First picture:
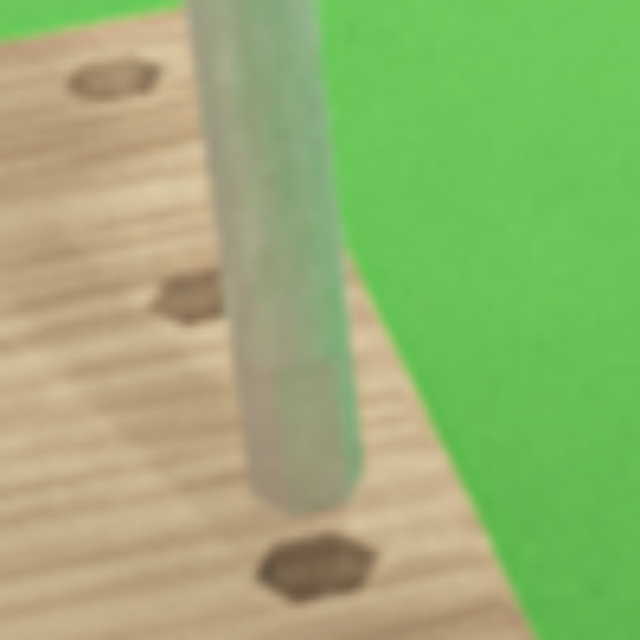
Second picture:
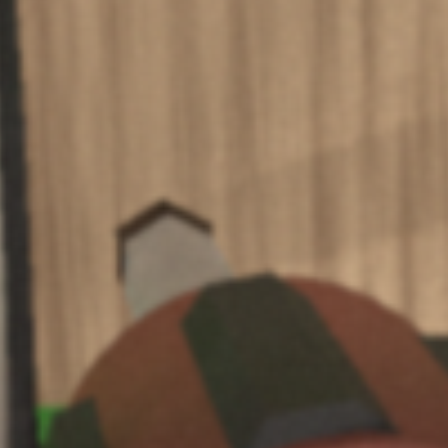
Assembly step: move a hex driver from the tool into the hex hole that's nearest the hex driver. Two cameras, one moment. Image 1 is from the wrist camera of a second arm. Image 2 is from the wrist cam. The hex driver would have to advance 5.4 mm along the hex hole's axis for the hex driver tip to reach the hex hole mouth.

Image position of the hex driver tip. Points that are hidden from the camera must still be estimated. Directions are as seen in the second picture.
[169, 265]
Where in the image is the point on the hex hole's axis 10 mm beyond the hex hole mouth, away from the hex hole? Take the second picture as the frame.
[173, 273]
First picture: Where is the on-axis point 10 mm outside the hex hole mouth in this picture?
[298, 419]
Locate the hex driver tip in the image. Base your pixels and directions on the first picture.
[309, 488]
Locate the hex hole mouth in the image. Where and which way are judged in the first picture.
[316, 566]
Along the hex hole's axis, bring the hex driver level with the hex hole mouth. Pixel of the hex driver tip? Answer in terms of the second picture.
[165, 254]
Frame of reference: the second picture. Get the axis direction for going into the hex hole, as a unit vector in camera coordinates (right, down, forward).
[0.04, -0.21, 0.98]
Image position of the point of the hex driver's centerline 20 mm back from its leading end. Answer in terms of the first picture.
[271, 176]
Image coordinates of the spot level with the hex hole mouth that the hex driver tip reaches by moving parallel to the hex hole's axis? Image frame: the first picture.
[318, 566]
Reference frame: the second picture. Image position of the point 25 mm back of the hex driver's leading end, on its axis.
[194, 321]
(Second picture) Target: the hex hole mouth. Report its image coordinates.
[165, 253]
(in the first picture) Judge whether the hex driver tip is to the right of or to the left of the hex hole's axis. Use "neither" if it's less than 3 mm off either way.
neither
